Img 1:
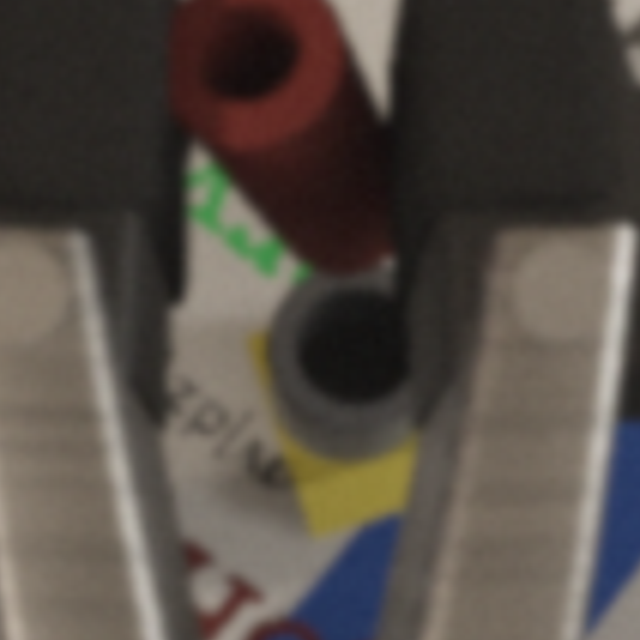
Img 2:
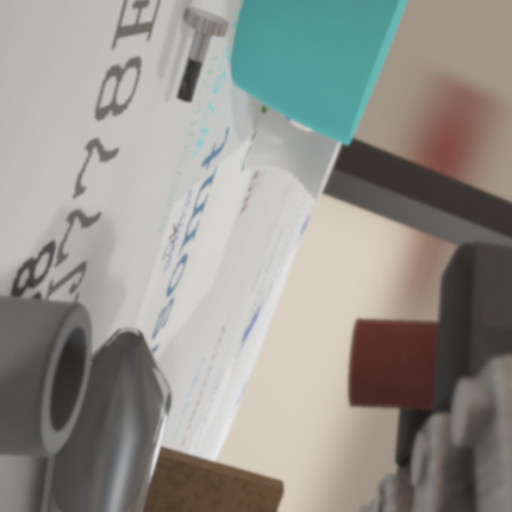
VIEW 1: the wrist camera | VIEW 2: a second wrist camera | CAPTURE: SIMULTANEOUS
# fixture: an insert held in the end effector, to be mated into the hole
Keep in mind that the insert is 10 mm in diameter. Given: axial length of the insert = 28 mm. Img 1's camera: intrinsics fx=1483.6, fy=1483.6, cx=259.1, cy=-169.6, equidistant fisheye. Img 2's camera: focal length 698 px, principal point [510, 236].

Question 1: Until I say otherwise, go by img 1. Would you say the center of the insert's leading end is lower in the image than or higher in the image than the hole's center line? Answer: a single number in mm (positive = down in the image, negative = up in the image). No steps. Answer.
-3
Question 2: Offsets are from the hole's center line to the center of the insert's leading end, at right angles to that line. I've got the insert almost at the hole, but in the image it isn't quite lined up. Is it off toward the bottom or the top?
top
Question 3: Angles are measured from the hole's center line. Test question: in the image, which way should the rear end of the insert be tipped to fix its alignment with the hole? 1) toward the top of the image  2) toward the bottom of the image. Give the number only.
1
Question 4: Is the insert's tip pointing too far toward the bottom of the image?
No
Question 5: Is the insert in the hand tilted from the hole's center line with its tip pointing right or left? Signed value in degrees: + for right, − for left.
+11.8
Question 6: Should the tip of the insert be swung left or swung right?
It should be swung left.
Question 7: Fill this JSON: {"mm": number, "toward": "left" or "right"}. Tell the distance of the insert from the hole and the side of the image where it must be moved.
{"mm": 2, "toward": "right"}
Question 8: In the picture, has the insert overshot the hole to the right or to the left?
It has overshot to the left.
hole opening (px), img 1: [357, 345]
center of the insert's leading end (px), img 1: [344, 206]
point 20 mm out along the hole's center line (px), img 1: [368, 284]
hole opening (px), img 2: [69, 378]
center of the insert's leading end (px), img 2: [354, 362]
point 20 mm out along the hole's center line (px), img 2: [273, 391]
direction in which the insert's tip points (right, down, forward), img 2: [-0.99, -0.05, -0.09]
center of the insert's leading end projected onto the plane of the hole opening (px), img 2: [74, 340]
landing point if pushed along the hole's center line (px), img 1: [333, 307]
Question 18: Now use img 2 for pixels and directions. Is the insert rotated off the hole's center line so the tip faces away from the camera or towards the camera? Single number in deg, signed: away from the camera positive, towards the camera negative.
+11.7
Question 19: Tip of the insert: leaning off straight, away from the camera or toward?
Away
